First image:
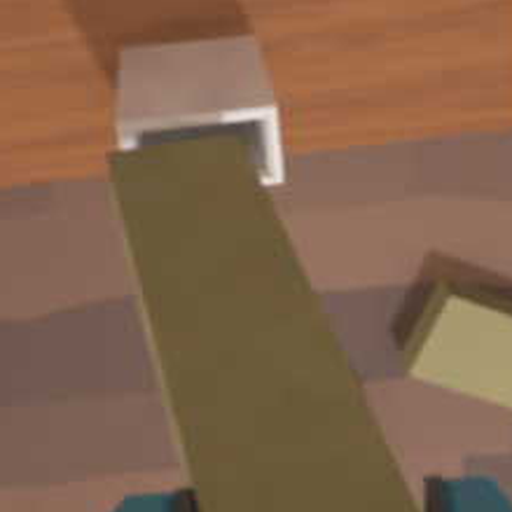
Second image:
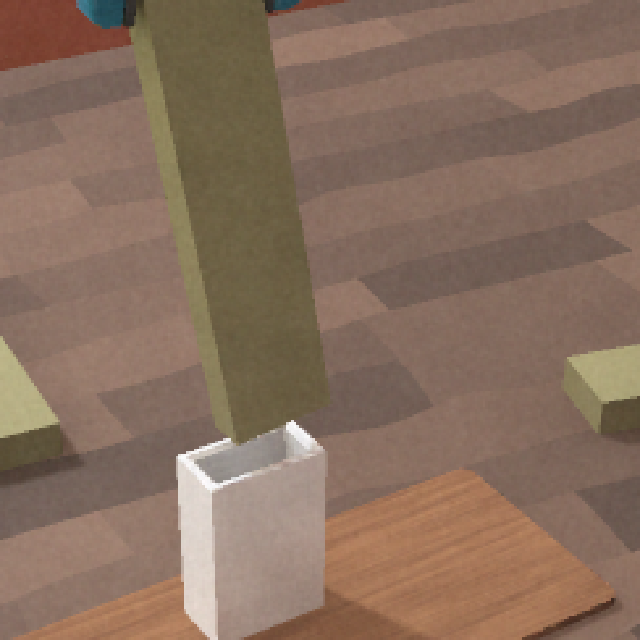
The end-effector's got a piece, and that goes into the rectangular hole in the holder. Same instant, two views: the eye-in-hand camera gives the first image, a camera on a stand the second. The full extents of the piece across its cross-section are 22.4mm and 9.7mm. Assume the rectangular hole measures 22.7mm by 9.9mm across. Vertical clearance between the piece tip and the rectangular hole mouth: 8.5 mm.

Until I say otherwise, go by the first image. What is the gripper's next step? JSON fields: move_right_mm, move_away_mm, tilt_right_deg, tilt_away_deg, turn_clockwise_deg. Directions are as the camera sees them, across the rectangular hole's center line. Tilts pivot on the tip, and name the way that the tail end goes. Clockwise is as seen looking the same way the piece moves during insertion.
{"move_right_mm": 4.8, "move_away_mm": 1.0, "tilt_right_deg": -7, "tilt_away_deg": -5, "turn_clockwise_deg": -2}

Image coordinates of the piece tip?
(175,168)

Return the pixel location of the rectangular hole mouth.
(202,153)

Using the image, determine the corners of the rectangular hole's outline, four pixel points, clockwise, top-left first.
(132,134), (263,120), (268,172), (141,187)

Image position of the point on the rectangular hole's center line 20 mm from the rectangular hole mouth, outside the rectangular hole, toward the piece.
(207,199)

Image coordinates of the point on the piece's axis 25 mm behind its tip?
(201,242)

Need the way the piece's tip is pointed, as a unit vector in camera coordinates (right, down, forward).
[-0.29, -0.53, 0.80]

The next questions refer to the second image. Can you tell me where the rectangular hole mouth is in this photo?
(251,452)

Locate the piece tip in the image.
(273,414)

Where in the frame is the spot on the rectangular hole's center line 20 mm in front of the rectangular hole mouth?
(250,371)

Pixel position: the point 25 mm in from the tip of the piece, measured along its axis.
(253,310)

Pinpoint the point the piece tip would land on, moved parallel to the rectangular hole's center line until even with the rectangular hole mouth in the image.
(273,448)

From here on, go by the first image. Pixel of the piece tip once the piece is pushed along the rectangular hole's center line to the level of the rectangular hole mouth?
(174,150)

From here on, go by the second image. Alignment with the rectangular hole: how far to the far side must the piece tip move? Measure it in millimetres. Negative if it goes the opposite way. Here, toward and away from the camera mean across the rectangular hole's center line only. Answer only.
-1.4

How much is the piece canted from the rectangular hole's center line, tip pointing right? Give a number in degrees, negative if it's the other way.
8.8

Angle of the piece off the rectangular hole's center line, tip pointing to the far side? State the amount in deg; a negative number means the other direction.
-0.9
